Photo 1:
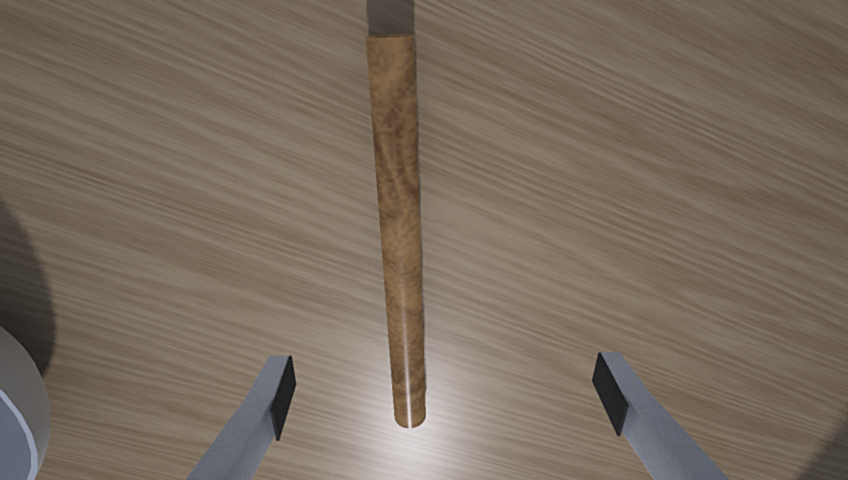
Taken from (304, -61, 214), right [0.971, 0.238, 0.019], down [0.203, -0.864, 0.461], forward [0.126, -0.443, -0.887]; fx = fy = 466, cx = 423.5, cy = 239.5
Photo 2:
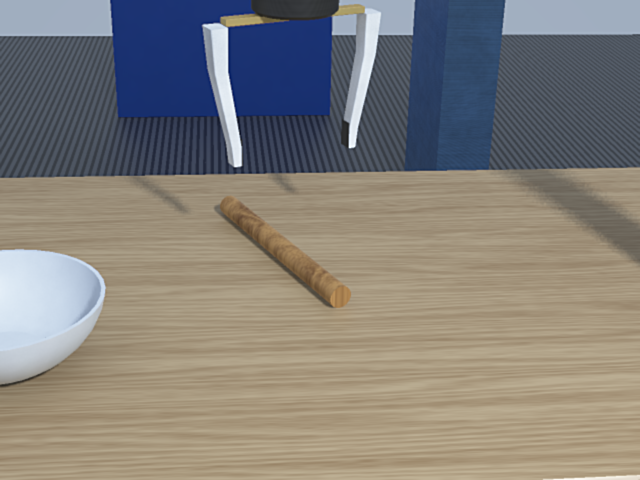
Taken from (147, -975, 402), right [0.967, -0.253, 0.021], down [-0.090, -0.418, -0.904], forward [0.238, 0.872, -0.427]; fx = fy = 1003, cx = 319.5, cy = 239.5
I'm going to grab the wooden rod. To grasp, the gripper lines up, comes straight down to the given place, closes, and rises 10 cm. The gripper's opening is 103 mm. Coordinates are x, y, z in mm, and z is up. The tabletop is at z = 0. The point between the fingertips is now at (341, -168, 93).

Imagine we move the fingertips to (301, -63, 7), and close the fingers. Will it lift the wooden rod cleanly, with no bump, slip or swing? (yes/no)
no
